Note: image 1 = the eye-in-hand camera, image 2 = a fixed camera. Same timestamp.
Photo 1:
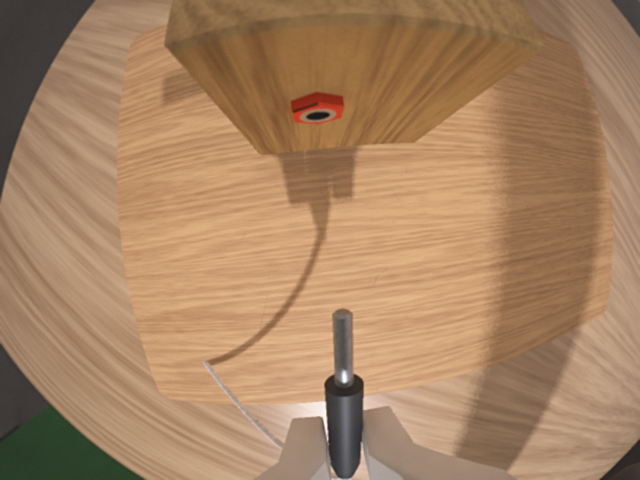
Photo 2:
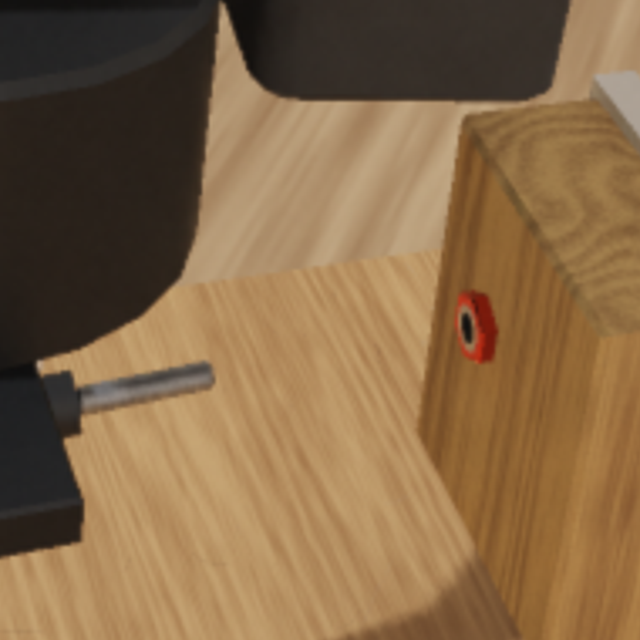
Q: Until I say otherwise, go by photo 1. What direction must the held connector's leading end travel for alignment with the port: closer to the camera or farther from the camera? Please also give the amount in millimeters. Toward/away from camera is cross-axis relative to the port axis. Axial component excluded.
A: 0.1 mm closer
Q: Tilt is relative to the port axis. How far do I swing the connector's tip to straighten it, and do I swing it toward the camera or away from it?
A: 6°, away from the camera
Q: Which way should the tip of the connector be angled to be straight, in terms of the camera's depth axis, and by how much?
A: Away from the camera, 6°
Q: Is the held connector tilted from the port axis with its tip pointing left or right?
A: right
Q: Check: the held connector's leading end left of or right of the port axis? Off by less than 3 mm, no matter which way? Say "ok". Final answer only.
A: ok
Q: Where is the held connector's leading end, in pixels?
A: (342, 311)
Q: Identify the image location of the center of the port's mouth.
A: (318, 115)
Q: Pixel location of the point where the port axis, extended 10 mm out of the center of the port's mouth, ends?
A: (323, 166)
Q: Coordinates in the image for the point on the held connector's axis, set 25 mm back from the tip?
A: (344, 405)
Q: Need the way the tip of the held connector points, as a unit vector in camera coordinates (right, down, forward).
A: [-0.05, -0.98, -0.17]
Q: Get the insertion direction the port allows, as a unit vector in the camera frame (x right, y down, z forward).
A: [-0.11, -0.99, -0.07]
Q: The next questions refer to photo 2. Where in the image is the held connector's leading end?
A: (213, 374)
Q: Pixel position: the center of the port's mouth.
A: (467, 328)
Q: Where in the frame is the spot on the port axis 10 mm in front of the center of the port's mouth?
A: (401, 339)
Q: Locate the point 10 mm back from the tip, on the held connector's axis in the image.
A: (137, 389)
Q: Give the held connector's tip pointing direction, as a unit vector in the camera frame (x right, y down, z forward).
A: [0.92, -0.13, 0.37]
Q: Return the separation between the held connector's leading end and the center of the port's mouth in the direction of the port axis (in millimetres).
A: 37.1
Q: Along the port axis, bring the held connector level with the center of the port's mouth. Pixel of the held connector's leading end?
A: (469, 330)
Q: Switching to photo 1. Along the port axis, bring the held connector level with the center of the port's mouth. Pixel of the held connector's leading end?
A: (321, 115)
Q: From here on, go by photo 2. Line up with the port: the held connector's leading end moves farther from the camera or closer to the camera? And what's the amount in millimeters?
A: 0.4 mm farther
